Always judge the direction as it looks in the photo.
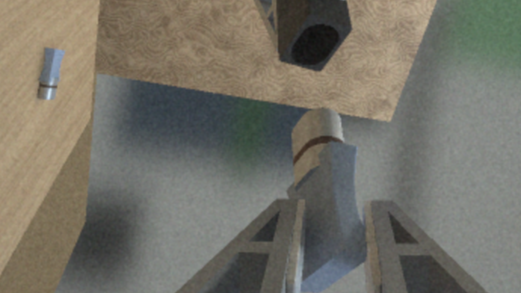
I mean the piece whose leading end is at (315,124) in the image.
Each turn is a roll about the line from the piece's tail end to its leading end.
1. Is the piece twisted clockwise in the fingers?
Yes
